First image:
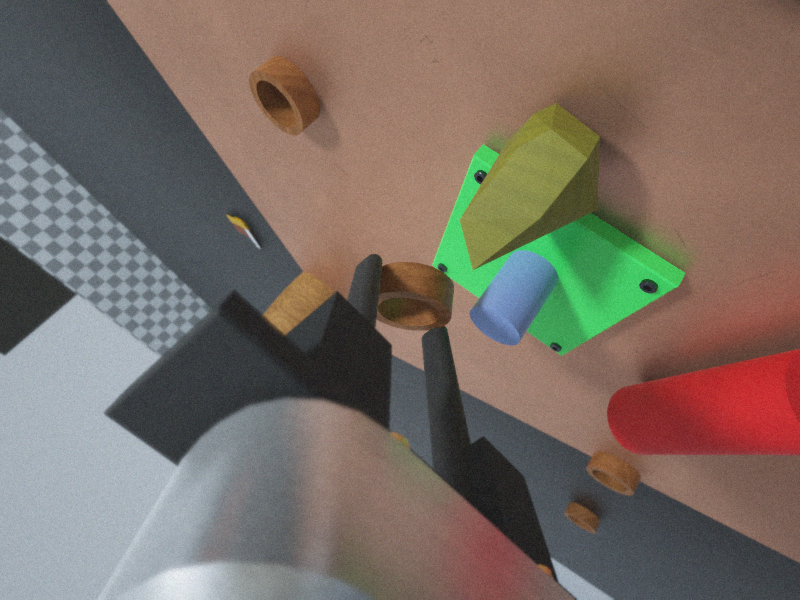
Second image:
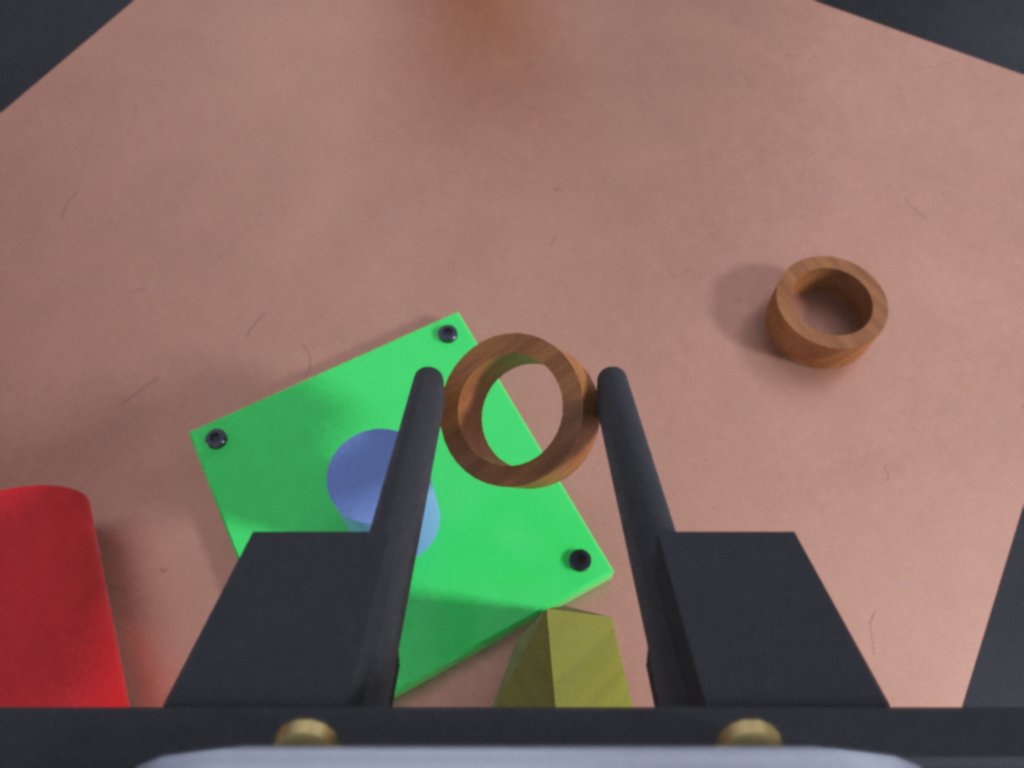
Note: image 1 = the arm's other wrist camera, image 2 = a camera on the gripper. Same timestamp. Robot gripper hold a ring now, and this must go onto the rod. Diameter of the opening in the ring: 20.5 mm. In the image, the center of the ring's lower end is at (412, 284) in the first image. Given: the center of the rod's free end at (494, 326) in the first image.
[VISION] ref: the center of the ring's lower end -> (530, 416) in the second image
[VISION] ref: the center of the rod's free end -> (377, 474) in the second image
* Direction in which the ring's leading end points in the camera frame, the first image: [0.14, -0.88, 0.46]
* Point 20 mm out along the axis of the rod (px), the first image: (463, 371)

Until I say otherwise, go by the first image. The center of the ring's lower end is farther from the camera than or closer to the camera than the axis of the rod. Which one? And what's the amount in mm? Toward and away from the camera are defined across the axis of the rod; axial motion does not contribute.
Closer, 4.7 mm

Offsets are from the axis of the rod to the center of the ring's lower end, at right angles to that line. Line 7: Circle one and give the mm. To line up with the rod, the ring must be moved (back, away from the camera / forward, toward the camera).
Back, away from the camera, 4.7 mm
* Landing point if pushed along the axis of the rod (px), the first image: (425, 268)

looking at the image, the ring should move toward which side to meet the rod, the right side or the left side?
the right side

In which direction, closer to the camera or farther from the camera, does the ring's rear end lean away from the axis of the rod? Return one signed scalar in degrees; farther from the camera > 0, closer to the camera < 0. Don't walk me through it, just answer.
-6

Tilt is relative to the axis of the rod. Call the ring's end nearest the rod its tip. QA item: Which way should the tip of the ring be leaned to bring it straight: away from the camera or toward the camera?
The tip should be leaned 6° toward the camera.
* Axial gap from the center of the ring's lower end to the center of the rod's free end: 7.5 mm
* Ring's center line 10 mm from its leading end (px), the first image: (409, 310)
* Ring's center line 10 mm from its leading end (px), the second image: (510, 409)
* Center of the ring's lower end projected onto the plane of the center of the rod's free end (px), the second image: (529, 431)
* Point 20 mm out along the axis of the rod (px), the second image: (360, 433)

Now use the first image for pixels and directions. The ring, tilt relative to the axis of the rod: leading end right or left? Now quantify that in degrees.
Left, 27 degrees

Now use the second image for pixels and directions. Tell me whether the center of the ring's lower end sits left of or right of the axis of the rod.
Right

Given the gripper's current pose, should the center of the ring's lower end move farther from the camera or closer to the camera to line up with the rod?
Closer

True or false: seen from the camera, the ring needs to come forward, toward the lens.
True
